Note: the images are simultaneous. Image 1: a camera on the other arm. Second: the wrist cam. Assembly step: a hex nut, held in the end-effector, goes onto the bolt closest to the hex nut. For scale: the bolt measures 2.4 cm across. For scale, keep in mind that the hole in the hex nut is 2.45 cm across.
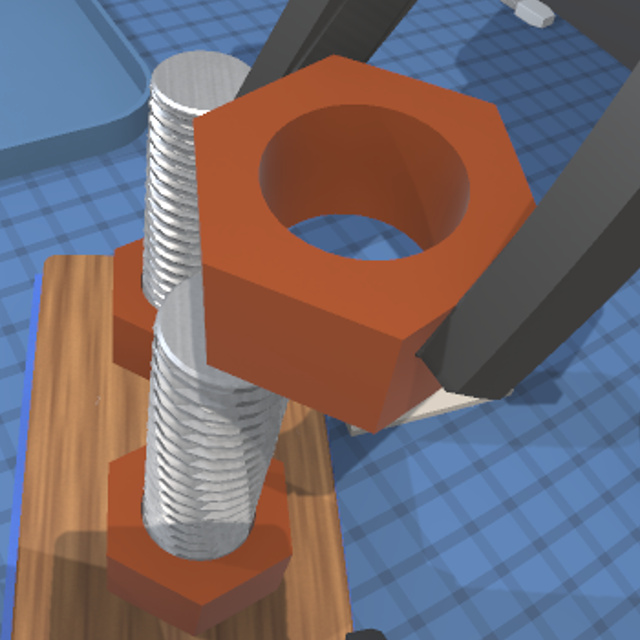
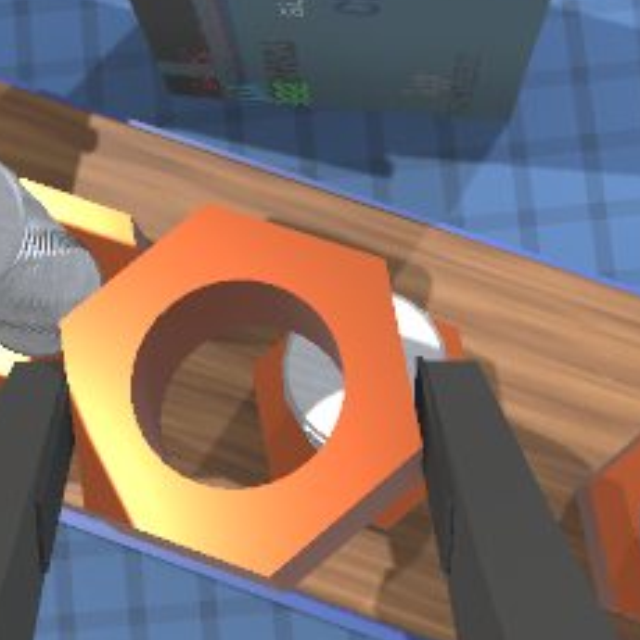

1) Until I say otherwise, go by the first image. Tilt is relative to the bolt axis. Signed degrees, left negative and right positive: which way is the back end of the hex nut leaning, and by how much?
-5°
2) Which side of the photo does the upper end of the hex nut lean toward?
The left.
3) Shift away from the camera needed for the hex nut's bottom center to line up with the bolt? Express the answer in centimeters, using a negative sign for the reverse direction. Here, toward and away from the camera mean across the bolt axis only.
0.60
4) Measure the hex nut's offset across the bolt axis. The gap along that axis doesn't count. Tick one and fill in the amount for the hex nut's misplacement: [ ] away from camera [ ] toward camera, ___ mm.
Toward camera, 6.0 mm
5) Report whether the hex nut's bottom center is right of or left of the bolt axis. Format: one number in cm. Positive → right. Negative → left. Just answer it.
1.52
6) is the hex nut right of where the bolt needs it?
yes
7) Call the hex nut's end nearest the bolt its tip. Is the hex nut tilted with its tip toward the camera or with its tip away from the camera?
It's tilted 6° with its tip away from the camera.
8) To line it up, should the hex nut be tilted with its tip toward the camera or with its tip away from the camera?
Tilt it 6° with its tip toward the camera.
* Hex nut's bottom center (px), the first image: [348, 284]
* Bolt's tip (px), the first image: [230, 322]
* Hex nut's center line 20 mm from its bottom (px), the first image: [365, 178]
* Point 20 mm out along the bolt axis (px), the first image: [244, 230]
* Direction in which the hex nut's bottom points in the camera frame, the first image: [0.09, 0.65, 0.75]
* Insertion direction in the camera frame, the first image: [-0.02, 0.71, 0.70]
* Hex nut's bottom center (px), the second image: [256, 419]
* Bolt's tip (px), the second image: [365, 368]
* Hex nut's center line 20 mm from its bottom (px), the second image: [236, 383]
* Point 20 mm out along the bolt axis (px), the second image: [364, 350]
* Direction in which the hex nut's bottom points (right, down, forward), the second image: [0.11, 0.28, 0.95]
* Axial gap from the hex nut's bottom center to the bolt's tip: 2.04 cm
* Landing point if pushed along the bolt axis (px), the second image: [266, 430]
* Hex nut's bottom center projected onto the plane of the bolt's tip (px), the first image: [320, 375]
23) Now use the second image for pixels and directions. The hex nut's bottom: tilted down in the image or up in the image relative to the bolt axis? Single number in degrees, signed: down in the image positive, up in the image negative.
7
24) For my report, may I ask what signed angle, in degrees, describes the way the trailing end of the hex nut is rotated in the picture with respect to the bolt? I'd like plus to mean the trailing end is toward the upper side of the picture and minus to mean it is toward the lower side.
+7°
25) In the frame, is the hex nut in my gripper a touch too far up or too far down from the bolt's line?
down
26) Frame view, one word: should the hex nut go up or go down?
up
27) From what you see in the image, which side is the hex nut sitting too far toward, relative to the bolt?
The left
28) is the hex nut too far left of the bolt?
yes
